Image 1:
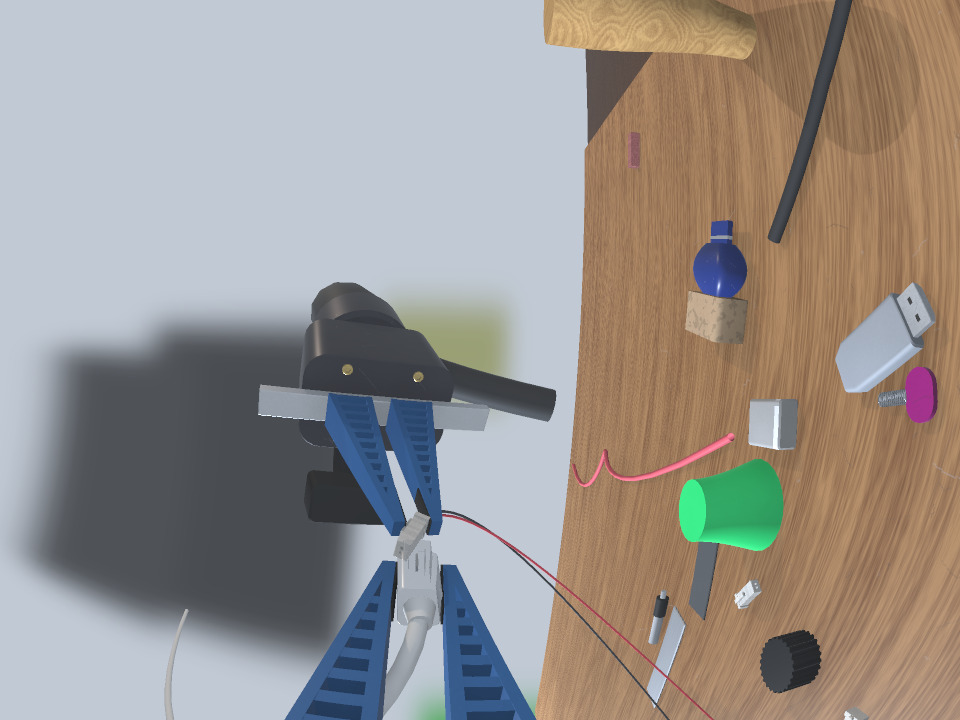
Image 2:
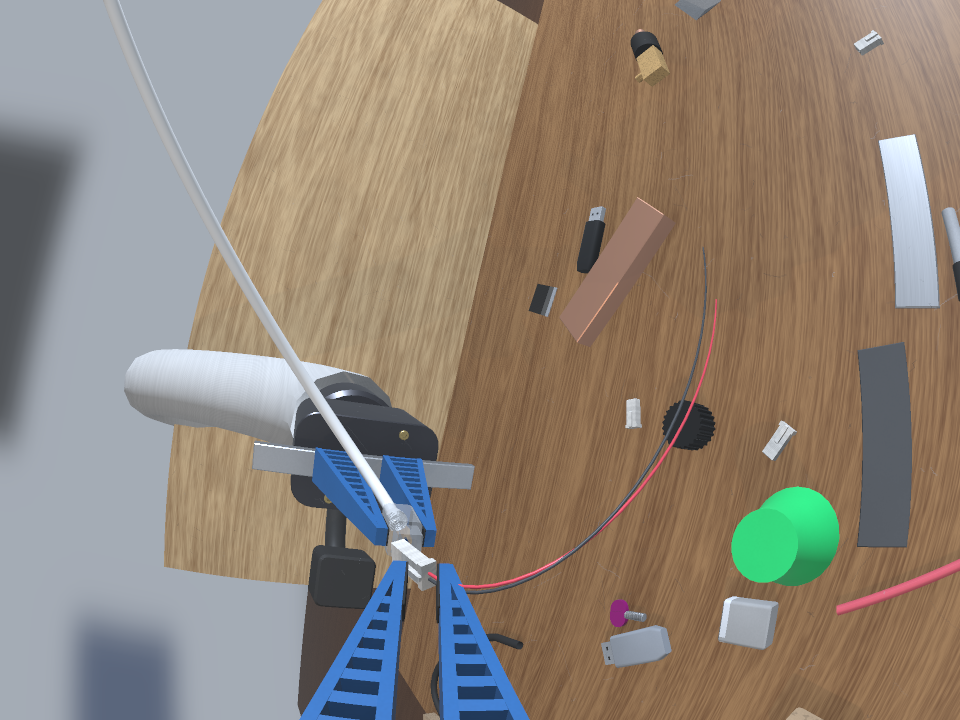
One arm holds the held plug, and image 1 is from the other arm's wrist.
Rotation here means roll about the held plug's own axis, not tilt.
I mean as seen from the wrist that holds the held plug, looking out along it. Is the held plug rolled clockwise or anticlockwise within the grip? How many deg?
anticlockwise, 5°
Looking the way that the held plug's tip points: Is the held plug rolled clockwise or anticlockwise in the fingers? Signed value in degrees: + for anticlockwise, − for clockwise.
5
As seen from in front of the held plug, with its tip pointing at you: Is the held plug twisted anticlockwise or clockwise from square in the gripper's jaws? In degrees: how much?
clockwise, 5°
